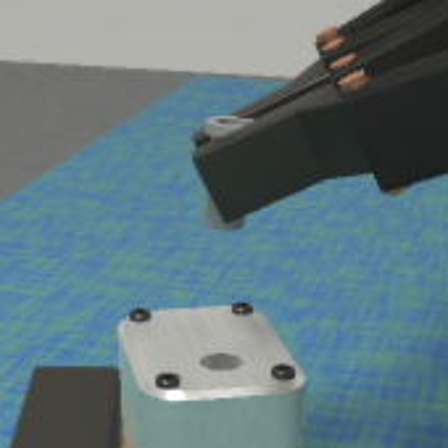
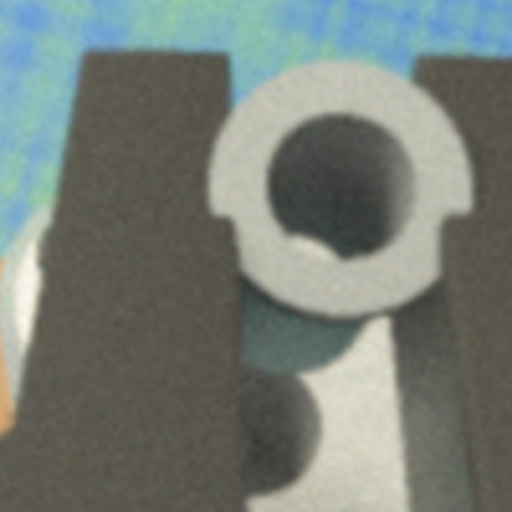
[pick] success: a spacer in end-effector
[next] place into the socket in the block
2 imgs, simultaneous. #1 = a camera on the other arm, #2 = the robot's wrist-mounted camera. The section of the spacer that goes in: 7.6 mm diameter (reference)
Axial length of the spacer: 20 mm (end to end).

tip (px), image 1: (224, 224)
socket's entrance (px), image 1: (221, 362)
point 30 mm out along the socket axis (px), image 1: (224, 220)
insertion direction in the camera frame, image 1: [0.00, 0.89, 0.45]
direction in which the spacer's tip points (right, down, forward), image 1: [-0.06, 0.89, 0.44]
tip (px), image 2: (291, 297)
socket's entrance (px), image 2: (250, 427)
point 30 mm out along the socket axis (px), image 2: (295, 292)
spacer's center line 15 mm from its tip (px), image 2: (327, 217)
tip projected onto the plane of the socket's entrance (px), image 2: (249, 427)
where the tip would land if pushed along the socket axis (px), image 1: (221, 362)
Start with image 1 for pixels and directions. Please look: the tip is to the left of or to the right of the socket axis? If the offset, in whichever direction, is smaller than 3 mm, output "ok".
ok
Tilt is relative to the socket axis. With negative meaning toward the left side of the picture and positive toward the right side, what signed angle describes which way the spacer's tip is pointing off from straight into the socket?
-3°
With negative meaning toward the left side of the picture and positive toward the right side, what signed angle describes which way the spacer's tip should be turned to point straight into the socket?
+3°
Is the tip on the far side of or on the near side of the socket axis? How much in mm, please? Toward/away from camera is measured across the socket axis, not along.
0 mm
